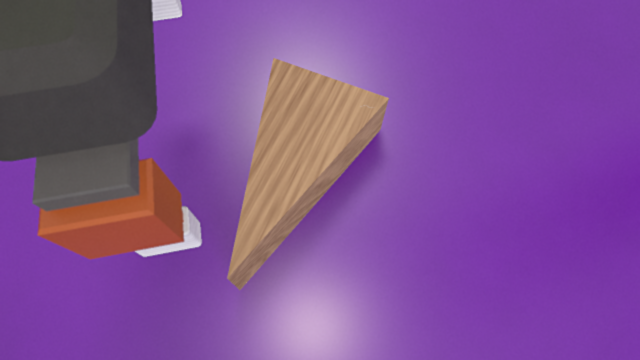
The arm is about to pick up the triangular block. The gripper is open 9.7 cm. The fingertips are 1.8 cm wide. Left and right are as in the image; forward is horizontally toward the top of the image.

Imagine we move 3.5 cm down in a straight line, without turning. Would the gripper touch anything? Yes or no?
No
